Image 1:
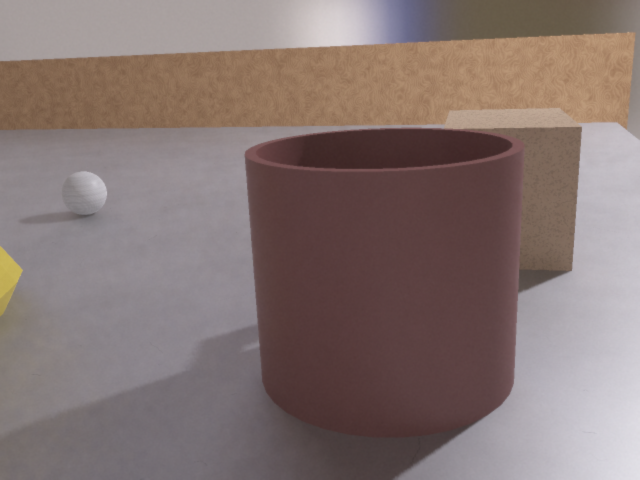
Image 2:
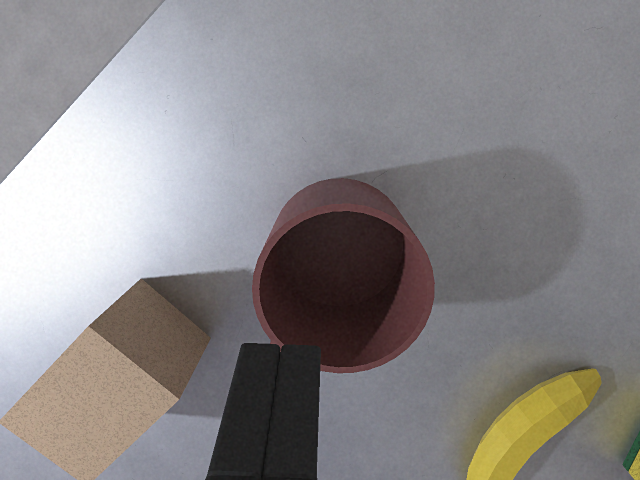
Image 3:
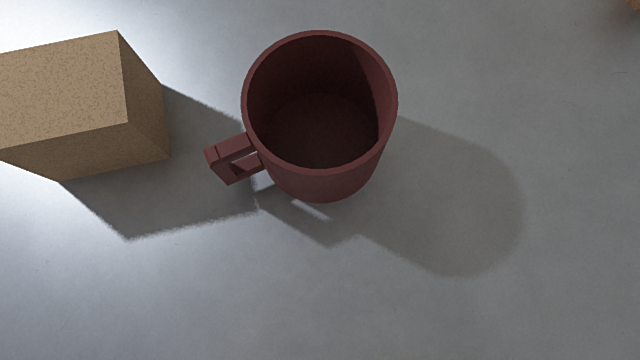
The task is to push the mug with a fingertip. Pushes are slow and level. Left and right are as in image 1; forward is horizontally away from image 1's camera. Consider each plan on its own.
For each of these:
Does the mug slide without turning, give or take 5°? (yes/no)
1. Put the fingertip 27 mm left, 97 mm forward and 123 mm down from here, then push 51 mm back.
yes
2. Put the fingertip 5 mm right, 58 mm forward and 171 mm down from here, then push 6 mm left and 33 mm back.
no
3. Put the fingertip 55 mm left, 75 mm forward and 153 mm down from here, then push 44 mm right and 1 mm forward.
no
